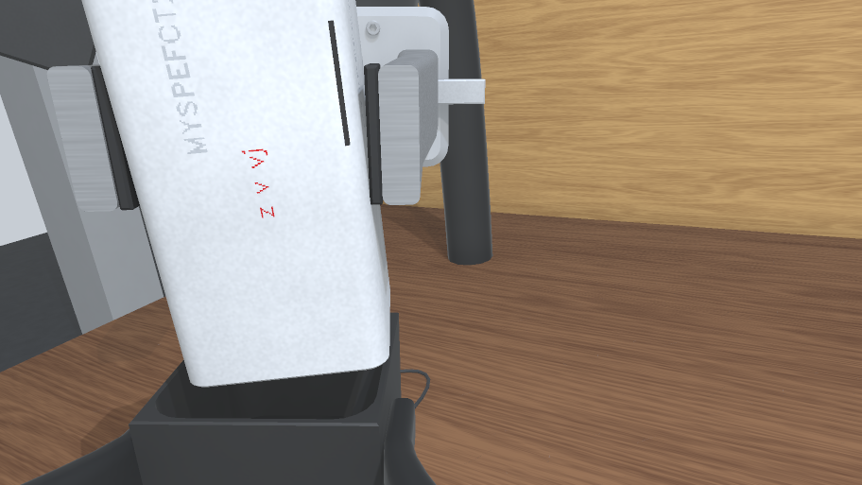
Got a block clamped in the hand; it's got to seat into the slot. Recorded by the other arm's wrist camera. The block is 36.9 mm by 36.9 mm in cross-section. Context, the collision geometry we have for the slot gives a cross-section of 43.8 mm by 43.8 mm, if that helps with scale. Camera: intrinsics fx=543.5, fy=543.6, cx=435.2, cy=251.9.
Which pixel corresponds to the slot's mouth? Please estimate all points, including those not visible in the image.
(287, 357)

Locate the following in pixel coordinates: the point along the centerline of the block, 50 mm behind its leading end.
(256, 83)

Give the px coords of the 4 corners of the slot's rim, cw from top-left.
(227, 313), (392, 314), (371, 419), (139, 417)

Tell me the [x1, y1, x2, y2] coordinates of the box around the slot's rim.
[139, 313, 392, 419]

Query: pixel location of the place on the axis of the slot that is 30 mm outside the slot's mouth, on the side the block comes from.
(273, 230)

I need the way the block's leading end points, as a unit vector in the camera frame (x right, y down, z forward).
[0.08, 0.93, 0.36]

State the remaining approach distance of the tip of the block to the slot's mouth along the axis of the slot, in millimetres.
9 mm

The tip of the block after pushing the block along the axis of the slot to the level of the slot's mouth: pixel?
(307, 369)

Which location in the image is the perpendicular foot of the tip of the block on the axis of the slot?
(283, 319)

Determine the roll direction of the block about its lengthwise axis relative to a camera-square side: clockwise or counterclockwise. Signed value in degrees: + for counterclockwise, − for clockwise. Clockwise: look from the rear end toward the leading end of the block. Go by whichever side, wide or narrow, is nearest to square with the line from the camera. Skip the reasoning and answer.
-14

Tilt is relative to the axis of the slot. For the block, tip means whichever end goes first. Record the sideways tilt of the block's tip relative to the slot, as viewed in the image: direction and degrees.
Right, 4°

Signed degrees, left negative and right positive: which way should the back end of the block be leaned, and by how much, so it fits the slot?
+4°

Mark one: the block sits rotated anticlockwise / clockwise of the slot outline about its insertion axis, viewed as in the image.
anticlockwise

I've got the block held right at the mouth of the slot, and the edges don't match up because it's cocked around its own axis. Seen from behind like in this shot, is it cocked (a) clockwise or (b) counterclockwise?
b

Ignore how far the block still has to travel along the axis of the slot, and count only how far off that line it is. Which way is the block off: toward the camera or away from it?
Toward the camera, 6 mm.

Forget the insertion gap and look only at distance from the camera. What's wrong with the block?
Too close to the camera.

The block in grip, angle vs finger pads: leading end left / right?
right
